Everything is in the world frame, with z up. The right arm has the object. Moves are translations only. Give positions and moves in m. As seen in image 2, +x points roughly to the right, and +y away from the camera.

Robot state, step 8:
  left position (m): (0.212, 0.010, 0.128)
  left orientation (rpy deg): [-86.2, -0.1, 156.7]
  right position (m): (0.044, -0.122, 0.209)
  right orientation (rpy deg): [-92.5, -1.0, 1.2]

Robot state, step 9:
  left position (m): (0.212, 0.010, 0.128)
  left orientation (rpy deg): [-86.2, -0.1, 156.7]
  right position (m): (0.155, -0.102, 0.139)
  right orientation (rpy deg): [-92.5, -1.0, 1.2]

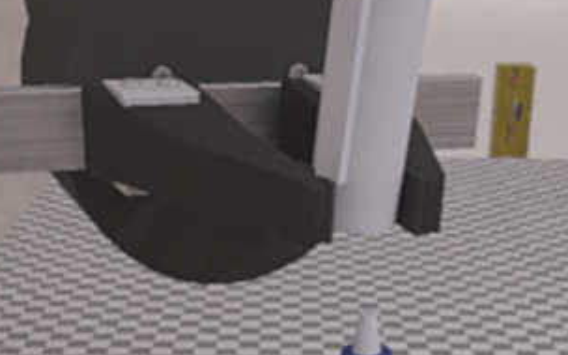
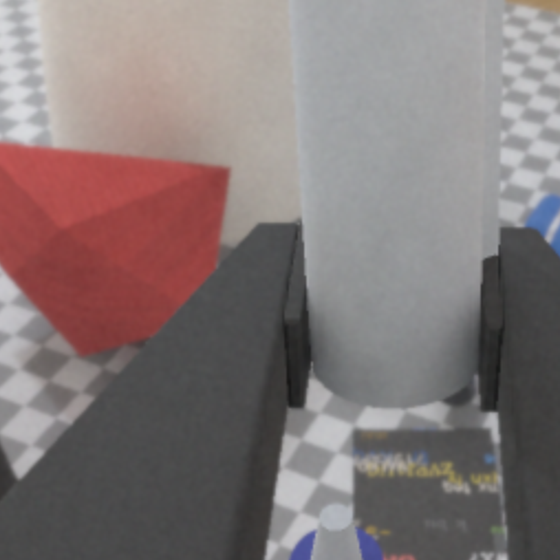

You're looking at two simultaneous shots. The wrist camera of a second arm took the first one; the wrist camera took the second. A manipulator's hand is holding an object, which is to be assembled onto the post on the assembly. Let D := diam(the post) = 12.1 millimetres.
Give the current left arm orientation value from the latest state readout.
[-86.2, -0.1, 156.7]
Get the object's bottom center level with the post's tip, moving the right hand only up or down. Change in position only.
(0.000, 0.000, -0.021)
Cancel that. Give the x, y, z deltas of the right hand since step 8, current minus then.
(0.111, 0.020, -0.070)
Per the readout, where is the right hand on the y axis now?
-0.102 m
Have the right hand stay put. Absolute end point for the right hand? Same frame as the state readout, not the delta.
(0.155, -0.102, 0.139)
